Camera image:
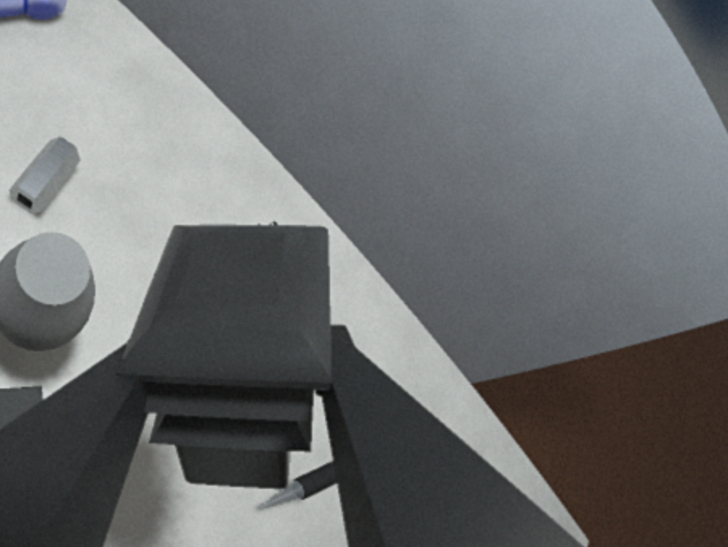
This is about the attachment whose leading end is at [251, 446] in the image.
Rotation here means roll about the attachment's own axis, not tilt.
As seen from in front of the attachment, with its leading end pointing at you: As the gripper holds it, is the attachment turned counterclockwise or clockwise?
counterclockwise

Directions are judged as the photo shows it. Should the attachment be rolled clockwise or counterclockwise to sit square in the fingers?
counterclockwise

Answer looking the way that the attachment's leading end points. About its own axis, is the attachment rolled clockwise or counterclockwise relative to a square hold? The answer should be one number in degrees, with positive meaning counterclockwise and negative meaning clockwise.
-4
